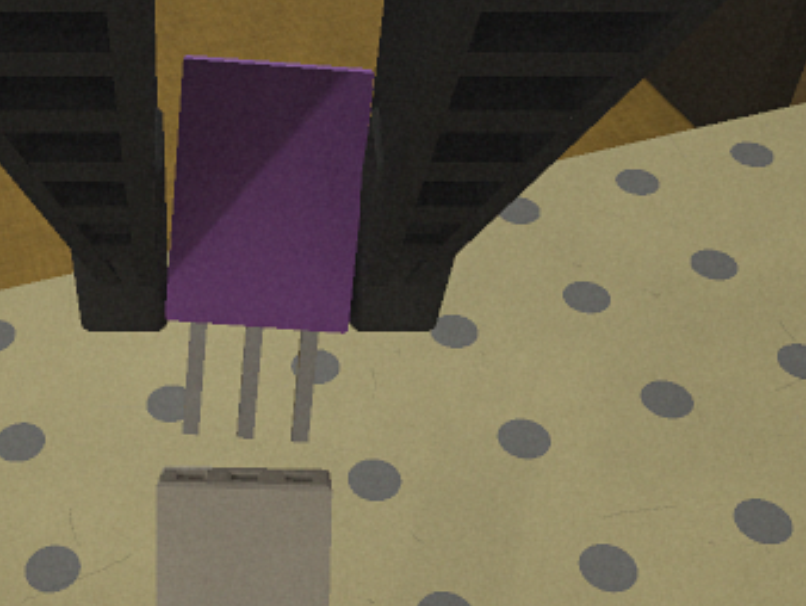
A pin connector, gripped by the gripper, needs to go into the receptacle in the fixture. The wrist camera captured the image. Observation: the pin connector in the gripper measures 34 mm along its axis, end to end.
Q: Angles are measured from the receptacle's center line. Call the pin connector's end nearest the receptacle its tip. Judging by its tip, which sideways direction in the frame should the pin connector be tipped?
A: Right
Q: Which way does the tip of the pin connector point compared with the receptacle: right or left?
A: Left
